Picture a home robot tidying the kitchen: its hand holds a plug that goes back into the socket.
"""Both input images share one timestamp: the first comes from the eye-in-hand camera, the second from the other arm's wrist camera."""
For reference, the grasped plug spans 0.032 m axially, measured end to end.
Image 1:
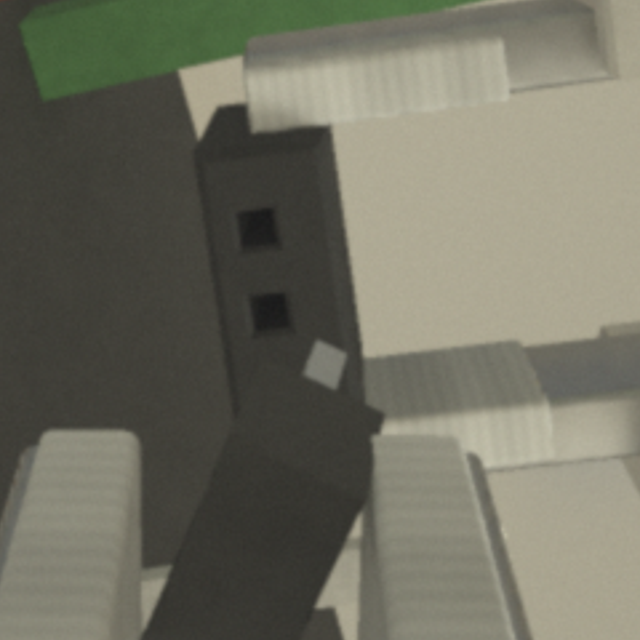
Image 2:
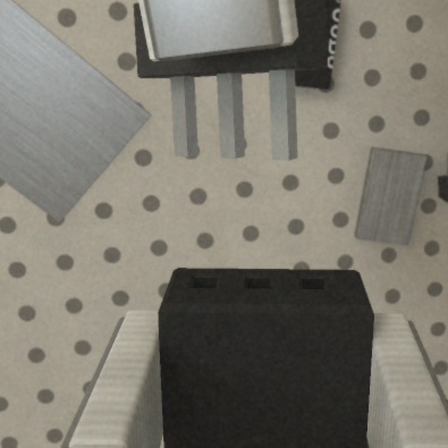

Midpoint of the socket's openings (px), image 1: (268, 313)
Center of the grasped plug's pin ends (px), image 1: (287, 447)
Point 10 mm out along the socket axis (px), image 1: (264, 341)
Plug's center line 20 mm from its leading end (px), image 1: (250, 551)
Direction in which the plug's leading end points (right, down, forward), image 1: [0.22, -0.18, 0.96]
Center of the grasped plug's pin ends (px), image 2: (232, 157)
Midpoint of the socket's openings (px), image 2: (259, 281)
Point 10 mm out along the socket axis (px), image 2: (259, 239)
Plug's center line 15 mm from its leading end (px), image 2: (229, 82)
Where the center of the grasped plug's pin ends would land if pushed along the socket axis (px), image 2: (233, 287)
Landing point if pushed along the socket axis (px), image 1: (296, 348)

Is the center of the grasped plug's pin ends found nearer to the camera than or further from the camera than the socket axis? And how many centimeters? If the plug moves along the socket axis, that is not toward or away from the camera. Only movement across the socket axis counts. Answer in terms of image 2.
Nearer, 0.29 cm

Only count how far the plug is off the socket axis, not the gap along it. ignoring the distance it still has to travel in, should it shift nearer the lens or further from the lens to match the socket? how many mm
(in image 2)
further from the lens, 2.9 mm

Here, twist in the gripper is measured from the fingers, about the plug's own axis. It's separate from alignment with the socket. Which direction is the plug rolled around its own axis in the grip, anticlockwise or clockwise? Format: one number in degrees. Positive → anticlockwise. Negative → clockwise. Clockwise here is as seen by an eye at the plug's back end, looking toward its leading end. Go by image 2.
-21

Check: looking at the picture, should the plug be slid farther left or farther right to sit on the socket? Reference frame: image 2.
Farther right

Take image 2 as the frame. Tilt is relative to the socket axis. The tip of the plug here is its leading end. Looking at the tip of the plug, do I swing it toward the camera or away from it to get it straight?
Away

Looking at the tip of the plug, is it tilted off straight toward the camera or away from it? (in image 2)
Toward

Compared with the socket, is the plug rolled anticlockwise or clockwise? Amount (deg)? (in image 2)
Clockwise, 30°

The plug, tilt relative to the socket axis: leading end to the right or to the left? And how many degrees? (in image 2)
Right, 2°

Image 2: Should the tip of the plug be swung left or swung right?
It should be swung left.

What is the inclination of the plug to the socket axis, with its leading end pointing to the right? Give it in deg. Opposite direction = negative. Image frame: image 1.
+7

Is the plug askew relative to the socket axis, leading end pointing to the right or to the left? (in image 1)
Right
